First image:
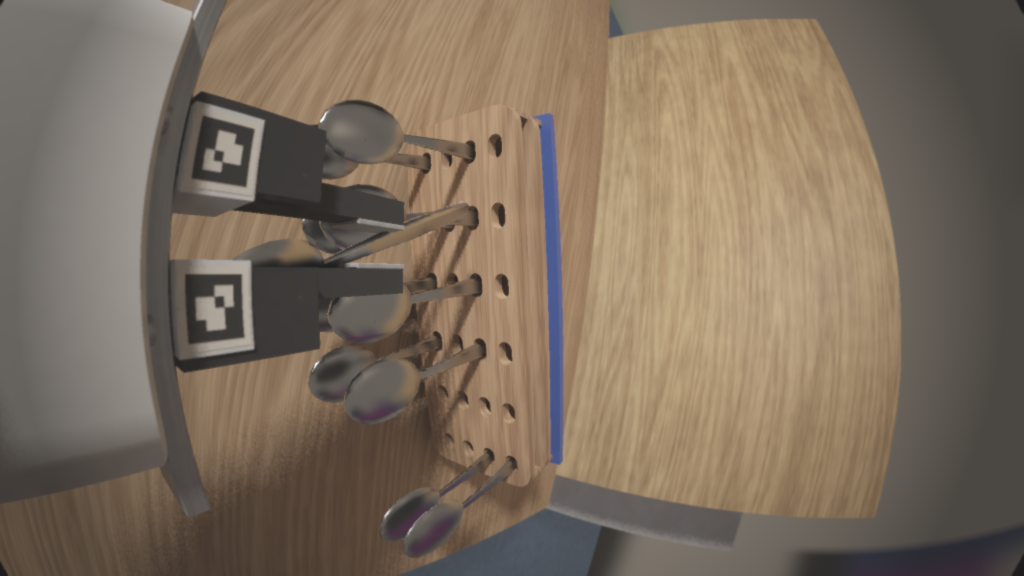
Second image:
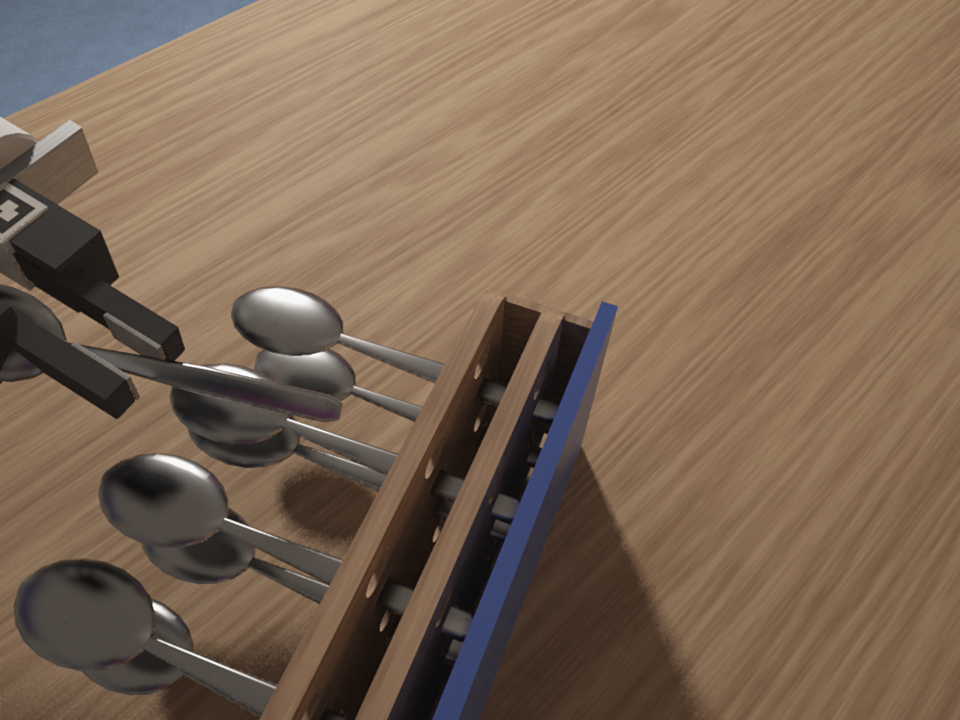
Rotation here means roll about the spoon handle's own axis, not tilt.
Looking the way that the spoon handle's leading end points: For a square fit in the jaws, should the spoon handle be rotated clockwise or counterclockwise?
Counterclockwise
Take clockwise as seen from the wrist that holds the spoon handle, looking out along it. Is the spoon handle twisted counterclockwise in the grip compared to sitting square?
No
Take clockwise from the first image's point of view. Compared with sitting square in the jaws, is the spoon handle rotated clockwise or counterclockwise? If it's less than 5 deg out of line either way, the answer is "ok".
Clockwise
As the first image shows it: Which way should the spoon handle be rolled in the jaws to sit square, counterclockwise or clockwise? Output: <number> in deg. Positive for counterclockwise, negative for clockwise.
+31
